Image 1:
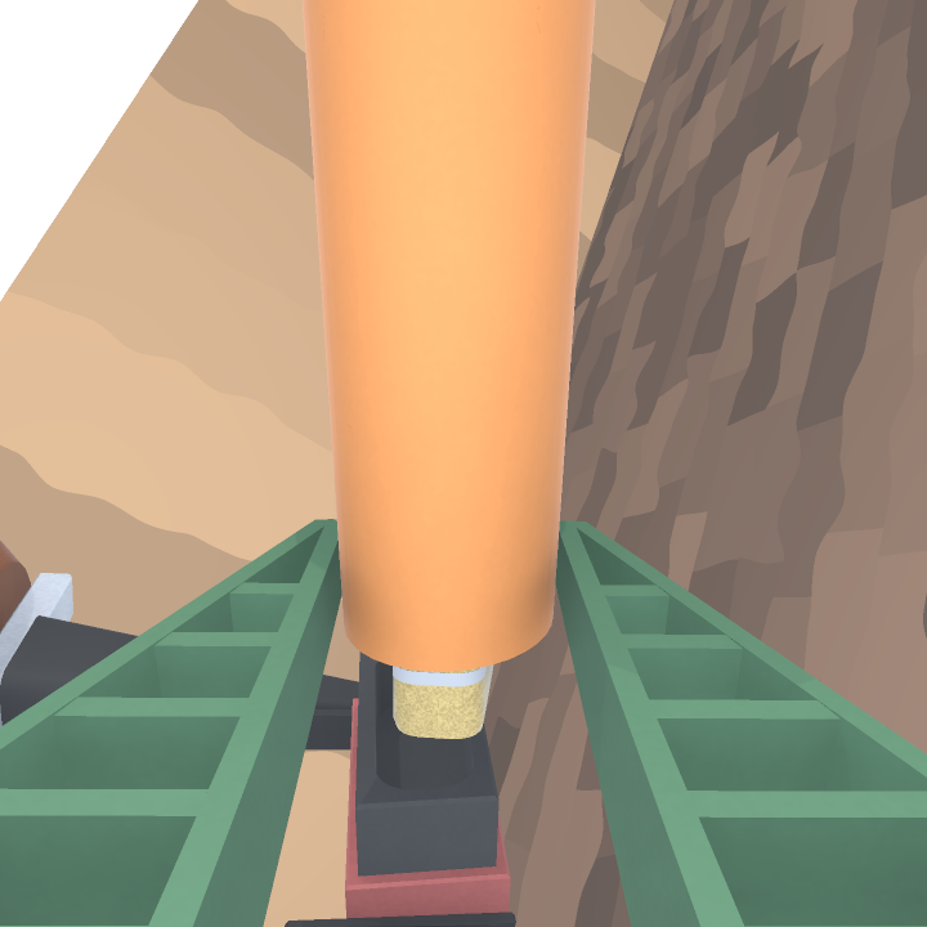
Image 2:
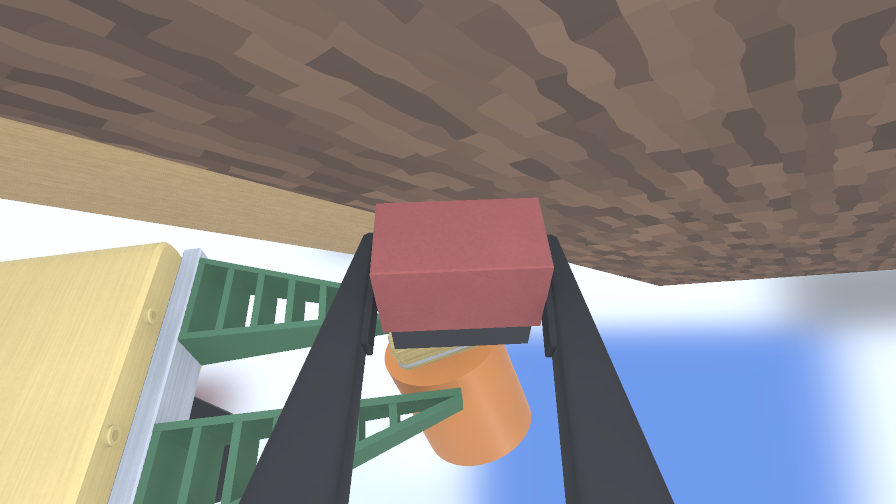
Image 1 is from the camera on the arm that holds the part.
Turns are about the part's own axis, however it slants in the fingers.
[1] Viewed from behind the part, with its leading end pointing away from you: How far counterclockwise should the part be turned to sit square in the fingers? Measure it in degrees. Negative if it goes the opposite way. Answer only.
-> +7
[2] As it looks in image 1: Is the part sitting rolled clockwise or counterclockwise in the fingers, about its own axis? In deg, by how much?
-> 7 degrees clockwise
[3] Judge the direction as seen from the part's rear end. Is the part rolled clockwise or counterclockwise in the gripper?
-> Clockwise
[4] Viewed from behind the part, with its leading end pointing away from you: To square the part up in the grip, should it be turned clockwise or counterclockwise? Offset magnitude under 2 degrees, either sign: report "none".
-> Counterclockwise
